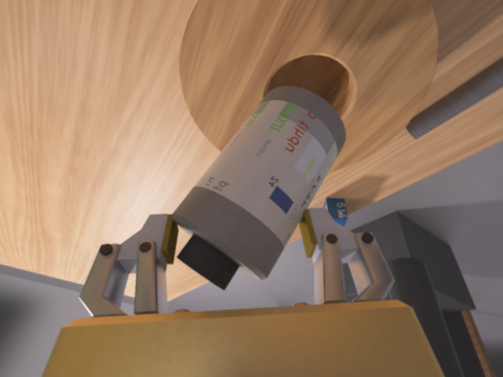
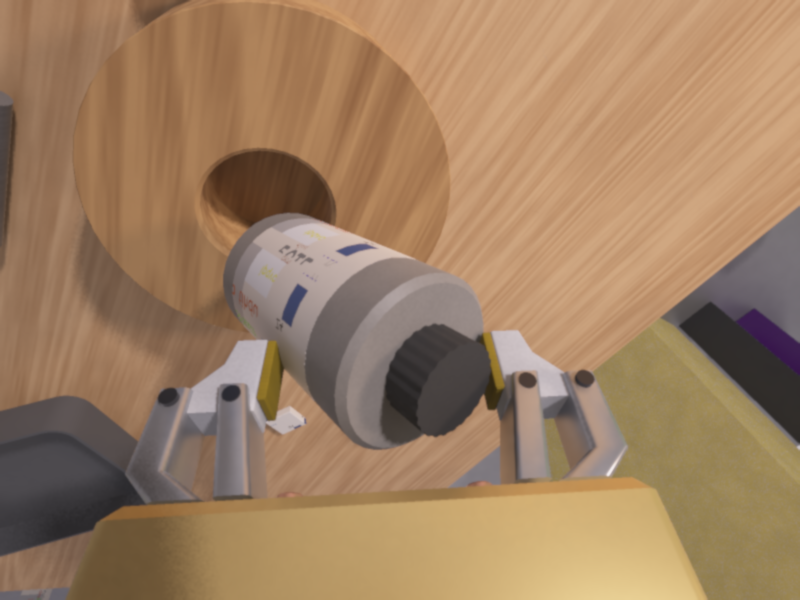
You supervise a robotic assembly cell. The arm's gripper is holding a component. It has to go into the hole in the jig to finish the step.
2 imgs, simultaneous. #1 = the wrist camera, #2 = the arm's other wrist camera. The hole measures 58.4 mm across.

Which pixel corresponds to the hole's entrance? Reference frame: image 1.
(308, 100)

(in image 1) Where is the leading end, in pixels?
(302, 123)

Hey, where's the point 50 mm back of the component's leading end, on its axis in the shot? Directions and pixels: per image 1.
(256, 191)

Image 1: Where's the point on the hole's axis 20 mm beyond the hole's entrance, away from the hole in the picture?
(309, 117)

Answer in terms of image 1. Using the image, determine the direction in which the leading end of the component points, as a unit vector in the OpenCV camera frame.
[0.54, -0.78, 0.33]

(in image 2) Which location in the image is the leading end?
(286, 275)

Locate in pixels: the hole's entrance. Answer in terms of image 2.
(269, 214)

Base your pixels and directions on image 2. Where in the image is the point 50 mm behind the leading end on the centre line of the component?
(352, 319)

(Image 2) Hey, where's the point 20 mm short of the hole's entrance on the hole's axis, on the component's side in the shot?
(268, 238)

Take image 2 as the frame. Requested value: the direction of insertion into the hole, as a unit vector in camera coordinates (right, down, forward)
[-0.22, -0.66, 0.72]

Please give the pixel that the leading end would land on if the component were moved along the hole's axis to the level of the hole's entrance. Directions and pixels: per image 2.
(285, 228)

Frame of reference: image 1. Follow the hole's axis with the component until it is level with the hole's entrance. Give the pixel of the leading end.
(301, 88)

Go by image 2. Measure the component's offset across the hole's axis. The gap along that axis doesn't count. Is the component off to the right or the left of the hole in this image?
The right

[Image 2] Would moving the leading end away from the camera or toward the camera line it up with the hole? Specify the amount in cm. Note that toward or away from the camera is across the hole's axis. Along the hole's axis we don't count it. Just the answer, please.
toward, 0.68 cm

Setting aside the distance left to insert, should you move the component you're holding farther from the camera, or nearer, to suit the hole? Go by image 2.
Nearer

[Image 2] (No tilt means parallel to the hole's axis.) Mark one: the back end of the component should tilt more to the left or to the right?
left

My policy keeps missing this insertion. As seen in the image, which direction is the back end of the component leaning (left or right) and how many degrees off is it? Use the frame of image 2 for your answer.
Right, 23 degrees

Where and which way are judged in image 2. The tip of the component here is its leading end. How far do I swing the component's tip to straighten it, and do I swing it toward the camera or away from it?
20°, toward the camera

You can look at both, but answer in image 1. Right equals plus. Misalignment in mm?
-4.0 mm

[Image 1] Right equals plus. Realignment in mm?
4.0 mm
